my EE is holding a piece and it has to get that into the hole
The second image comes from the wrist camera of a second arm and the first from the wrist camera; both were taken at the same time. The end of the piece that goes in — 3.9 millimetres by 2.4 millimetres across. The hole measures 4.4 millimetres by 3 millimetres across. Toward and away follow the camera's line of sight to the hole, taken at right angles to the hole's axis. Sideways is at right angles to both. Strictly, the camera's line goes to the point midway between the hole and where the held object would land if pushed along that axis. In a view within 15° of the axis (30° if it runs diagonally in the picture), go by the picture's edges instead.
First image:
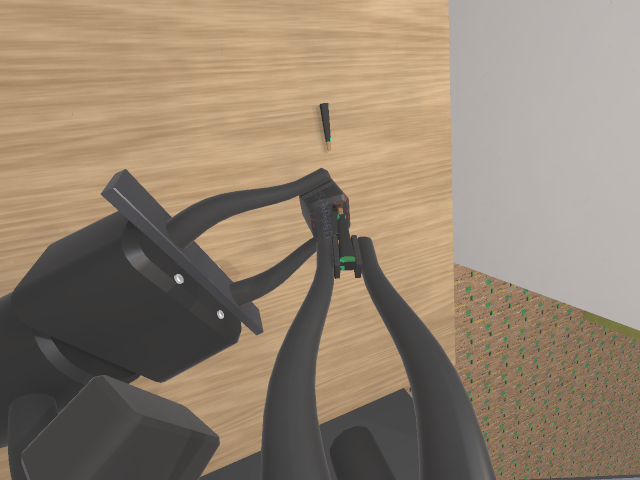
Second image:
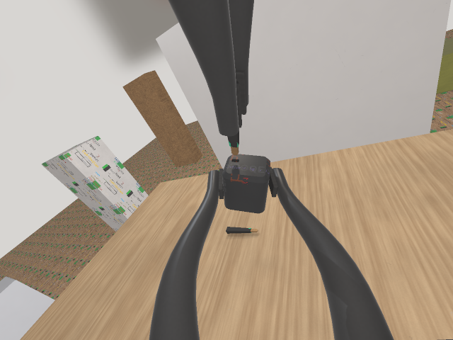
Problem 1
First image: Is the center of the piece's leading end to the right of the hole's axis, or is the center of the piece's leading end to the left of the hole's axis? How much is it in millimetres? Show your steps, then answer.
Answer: Leading end at (340, 209), hole at (335, 208)
Gap along the axis ≈ 3.0 mm
Pushed straight in, it lands at (338, 206)
Its miss has a component of 3.2 px to the right
Scale that way ≈ 1.84 px/mm
Offset = 3.2 / 1.84 = 1.7 mm
=> 1.7 mm right
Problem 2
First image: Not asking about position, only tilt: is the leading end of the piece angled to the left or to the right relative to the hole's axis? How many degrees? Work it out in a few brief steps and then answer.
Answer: Leading end at (340, 209)
30 mm back along its center line: (344, 244)
If it were straight, that would be at (363, 240)
The difference has a component of 17.2 px to the left
At about 2.23 px/mm, that's 17.2 / 2.23 = 7.7 mm
Its rear end leans asin(7.7 / 30) = 15° that way, so its leading end points to the right
=> 15° right
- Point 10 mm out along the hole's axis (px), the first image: (341, 217)
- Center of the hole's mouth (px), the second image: (235, 160)
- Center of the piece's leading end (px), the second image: (235, 154)
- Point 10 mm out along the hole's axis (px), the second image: (235, 145)
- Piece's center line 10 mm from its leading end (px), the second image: (234, 142)
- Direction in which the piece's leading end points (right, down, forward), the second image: [0.09, 0.54, 0.84]
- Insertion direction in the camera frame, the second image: [0.03, 0.76, 0.65]
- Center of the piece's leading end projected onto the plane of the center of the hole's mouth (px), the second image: (235, 158)
